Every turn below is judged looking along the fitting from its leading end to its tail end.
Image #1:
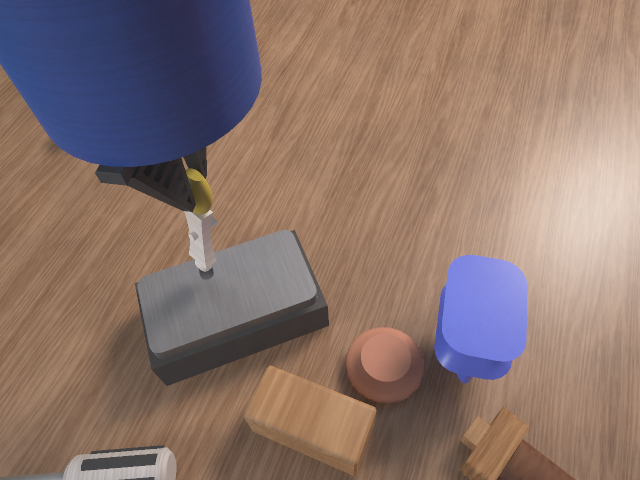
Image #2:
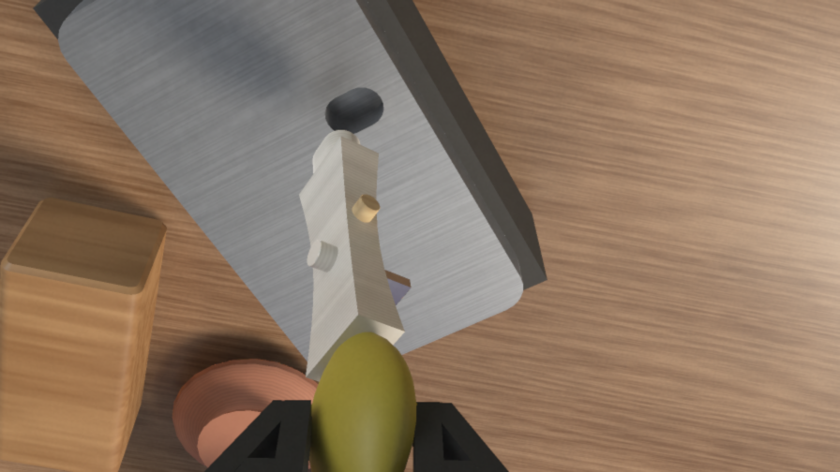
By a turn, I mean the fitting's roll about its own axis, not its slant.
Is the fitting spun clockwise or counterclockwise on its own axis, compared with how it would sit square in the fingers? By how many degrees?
Counterclockwise, 32°
